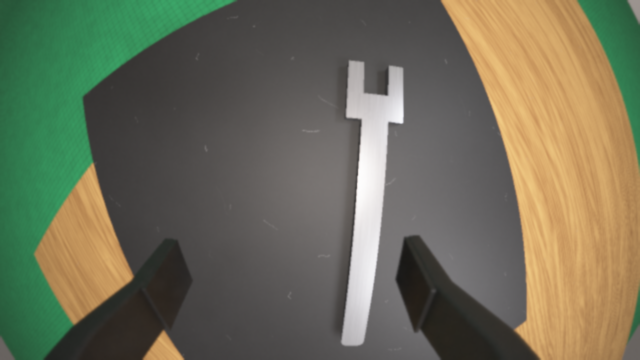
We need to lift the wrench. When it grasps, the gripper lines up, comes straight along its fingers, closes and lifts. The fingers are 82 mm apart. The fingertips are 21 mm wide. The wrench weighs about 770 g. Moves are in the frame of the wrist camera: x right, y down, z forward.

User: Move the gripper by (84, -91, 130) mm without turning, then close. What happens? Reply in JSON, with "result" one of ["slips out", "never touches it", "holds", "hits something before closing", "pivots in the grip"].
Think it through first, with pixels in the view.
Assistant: Open fingertips: (356, 112) and (440, 115)
Their height above the table: 9 mm
Way in: a finger hits the wrench at (356, 118).
Answer: {"result": "hits something before closing"}
